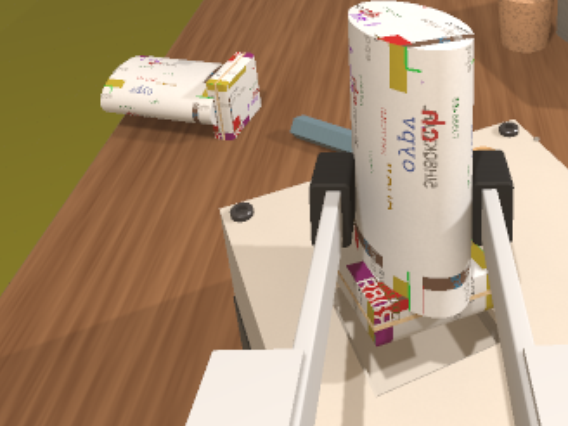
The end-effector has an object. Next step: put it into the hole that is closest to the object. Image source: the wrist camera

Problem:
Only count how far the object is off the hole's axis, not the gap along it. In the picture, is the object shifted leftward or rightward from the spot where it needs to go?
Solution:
It's shifted leftward.

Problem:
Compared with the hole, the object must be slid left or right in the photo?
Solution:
Right

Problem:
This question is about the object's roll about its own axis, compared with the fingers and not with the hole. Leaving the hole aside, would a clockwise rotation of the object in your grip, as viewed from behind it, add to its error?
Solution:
No

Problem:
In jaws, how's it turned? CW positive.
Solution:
-25°

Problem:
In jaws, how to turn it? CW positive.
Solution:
+25°

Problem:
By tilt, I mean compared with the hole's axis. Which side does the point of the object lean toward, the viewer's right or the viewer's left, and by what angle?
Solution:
The viewer's left, 2°

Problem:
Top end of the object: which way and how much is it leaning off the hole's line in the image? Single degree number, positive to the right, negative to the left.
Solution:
2°

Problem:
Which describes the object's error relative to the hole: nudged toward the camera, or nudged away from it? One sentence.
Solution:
It's nudged away from the camera.

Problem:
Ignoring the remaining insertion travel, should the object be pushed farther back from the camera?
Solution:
No.

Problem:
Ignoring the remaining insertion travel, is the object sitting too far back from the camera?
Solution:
Yes.

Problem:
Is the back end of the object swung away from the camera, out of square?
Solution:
Yes

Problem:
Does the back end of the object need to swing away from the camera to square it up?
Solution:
No
